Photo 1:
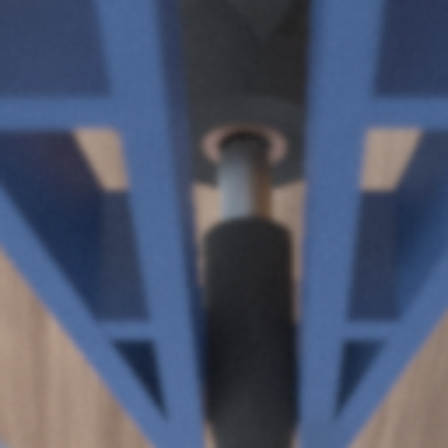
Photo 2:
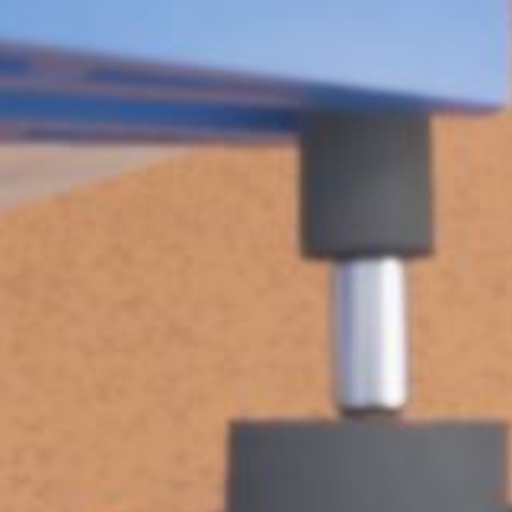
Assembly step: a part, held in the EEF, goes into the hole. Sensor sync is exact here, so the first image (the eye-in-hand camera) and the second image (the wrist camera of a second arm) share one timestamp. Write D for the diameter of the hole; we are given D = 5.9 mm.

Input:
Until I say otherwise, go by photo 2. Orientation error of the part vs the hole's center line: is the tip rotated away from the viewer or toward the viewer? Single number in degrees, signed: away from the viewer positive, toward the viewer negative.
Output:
-0.8

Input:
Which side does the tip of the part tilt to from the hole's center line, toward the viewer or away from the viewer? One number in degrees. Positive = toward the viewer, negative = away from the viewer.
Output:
0.8
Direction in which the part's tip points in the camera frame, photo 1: [-0.03, -0.94, 0.35]
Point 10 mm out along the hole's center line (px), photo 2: (374, 273)
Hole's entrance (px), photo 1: (244, 146)
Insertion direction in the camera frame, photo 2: [-0.01, 0.99, -0.14]
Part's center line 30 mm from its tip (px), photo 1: (252, 409)

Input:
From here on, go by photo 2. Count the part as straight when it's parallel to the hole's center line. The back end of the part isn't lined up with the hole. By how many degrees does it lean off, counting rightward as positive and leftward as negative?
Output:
-2.6°
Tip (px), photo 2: (371, 416)
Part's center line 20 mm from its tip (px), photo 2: (365, 128)
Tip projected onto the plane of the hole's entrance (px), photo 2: (370, 420)
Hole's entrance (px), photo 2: (371, 420)
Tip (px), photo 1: (244, 148)
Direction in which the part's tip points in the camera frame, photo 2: [0.04, 0.99, -0.14]
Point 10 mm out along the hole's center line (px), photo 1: (244, 230)
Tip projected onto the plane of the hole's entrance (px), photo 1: (244, 146)
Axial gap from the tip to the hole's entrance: 0.2 mm
